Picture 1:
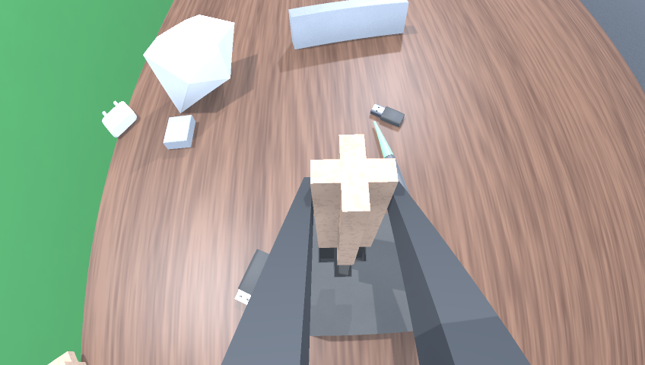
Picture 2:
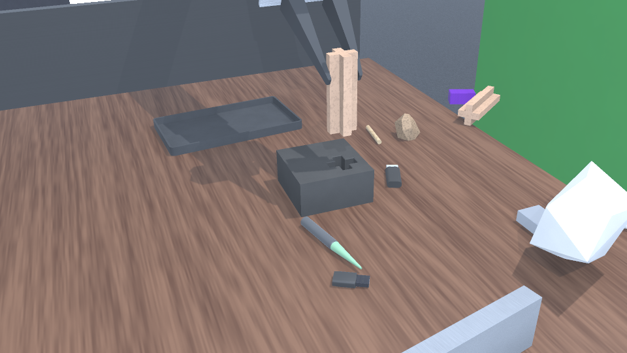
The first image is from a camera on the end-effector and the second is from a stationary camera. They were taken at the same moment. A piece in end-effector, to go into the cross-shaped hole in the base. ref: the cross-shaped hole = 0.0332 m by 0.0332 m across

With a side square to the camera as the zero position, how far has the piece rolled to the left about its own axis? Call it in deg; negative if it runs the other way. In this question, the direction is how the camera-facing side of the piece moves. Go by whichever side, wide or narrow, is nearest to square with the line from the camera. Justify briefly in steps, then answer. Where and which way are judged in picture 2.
Across its bottom, its midline runs from (328, 132) to (354, 128)
Square to the camera, that would run from (327, 130) to (356, 130)
So it's rolled about 22° to the right
Final answer: -22
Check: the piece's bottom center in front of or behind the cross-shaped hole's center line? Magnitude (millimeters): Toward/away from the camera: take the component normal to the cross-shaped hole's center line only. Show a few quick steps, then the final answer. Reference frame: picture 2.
Picture 2: bottom at (341, 130), cross-shaped hole at (342, 162)
Picture 1: bottom at (344, 239), cross-shaped hole at (342, 253)
Let g be the gap along the axis, d the offset away from picture 2's camera, and s the offset to the right in picture 2
s ≈ -0.4 mm
In picture 2 it looks 35.1 mm out along the axis: 0.89 g + 0.47 d = 35.1
In picture 1 it looks 8.5 mm out along the axis: 0.24 g - 0.94 d + 0.23 s = 8.5
Solving: g = 39.0 mm, d = 0.8 mm
Final answer: behind, 0.8 mm
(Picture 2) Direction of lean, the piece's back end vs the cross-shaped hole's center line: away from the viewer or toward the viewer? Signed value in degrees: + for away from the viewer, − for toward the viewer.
0
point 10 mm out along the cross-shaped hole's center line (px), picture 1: (342, 250)
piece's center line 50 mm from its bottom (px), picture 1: (348, 209)
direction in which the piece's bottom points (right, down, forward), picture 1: [0.02, 0.44, 0.90]
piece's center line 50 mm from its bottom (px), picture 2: (341, 86)
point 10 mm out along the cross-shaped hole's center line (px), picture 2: (342, 154)
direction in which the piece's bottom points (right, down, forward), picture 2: [0.02, 0.87, 0.49]
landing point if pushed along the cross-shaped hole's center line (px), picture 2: (341, 162)
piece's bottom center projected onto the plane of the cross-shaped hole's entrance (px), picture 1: (342, 255)
